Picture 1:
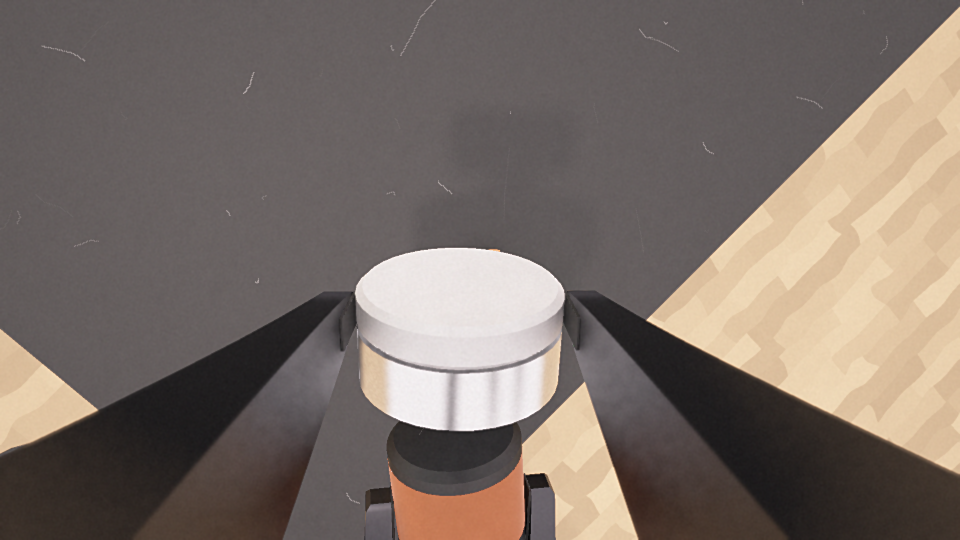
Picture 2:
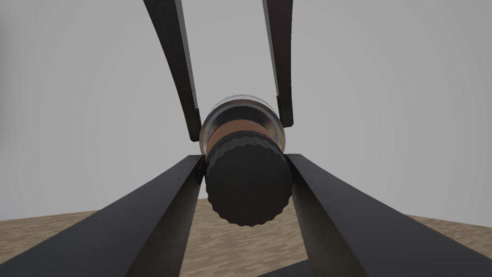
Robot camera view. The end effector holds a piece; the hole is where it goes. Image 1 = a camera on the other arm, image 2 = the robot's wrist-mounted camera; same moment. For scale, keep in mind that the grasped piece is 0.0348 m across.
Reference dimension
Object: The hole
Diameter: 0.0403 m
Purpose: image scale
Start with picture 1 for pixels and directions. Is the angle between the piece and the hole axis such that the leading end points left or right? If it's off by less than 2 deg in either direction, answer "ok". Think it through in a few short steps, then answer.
Leading end at [453, 431]
30 mm back along its center line: [461, 522]
If it were straight, that would be at [452, 523]
The difference has a component of 9.2 px right
At about 3.66 px/mm, that's 9.2 / 3.66 = 2.5 mm
Its tail end leans asin(2.5 / 30) = 5° that way, so its leading end points left
Answer: left

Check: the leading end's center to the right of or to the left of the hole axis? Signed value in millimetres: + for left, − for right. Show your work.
Leading end at [453, 431], hole at [459, 371]
Gap along the axis ≈ 17.8 mm
Pushed straight in, it lands at [454, 371]
Its miss has a component of 4.5 px left
Scale that way ≈ 4.06 px/mm
Offset = 4.5 / 4.06 = 1.1 mm
Answer: 1.1
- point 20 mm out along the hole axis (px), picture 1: [457, 438]
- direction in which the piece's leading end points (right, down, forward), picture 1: [-0.06, -0.92, -0.39]
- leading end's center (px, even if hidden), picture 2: [240, 151]
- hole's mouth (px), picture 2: [242, 142]
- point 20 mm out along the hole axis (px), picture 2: [242, 152]
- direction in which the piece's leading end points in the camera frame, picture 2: [-0.09, -0.24, 0.97]
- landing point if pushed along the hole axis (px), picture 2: [240, 142]

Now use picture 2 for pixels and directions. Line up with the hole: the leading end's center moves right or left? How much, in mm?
right, 1.1 mm
